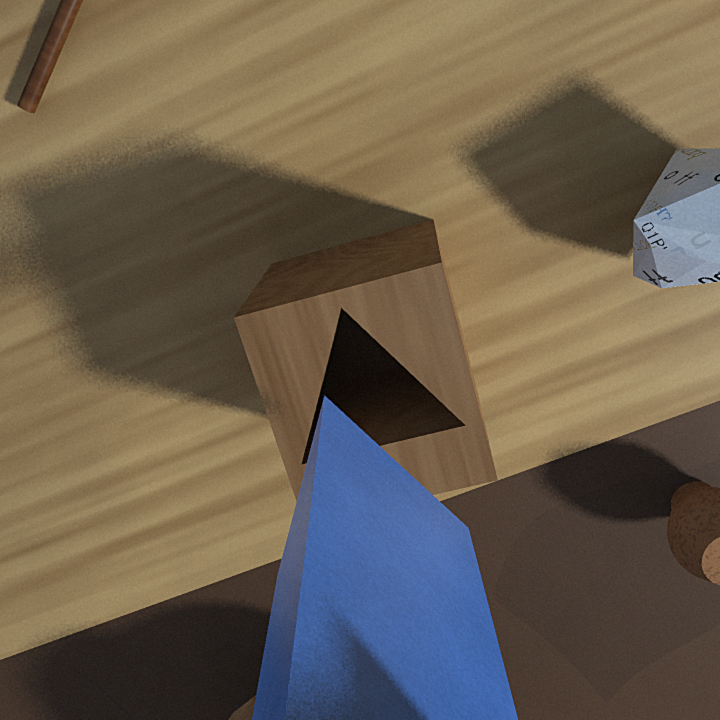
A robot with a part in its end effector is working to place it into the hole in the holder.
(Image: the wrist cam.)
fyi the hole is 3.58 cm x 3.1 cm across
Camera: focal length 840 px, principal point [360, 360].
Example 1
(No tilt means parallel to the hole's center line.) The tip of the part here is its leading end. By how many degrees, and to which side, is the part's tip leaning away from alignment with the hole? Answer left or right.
3 degrees, left

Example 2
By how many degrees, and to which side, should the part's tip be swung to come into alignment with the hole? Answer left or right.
3 degrees, right

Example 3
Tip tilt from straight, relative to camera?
2° away from the camera.

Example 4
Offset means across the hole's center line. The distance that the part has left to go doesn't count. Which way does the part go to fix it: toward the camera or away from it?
Toward the camera, 7.3 mm.

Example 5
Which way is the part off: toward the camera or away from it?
Away from the camera, 7.3 mm.

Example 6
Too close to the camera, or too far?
Too far.
